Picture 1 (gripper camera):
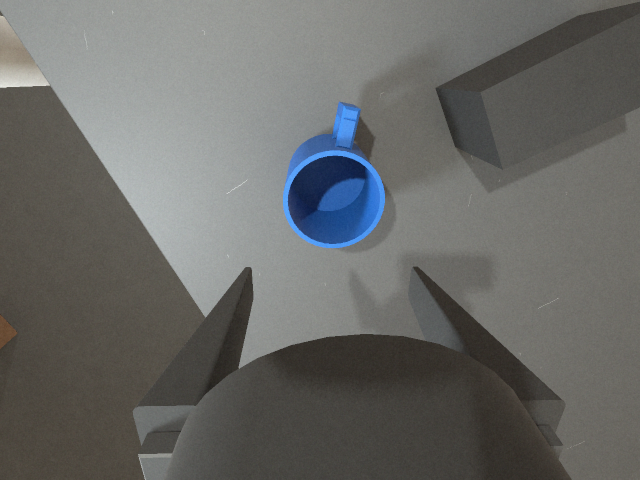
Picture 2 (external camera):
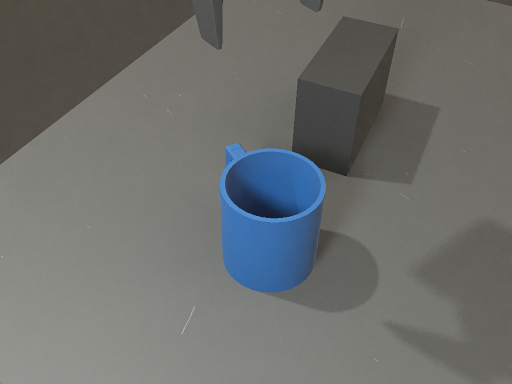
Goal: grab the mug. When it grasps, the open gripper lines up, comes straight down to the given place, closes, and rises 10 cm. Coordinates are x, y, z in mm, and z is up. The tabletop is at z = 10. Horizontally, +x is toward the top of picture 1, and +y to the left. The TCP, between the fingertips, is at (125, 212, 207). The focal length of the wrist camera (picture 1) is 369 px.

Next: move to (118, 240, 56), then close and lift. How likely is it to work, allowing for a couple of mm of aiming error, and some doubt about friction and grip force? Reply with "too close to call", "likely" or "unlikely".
likely

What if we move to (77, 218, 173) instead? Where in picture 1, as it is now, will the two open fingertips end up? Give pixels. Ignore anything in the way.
(256, 327) and (374, 326)

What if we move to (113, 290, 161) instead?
(117, 260) and (241, 260)

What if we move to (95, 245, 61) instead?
(238, 223) and (319, 223)

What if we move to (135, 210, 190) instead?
(261, 243) and (407, 242)

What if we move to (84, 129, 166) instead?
(414, 306) and (527, 305)

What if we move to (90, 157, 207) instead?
(381, 347) and (521, 346)

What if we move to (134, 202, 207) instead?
(275, 263) and (435, 262)
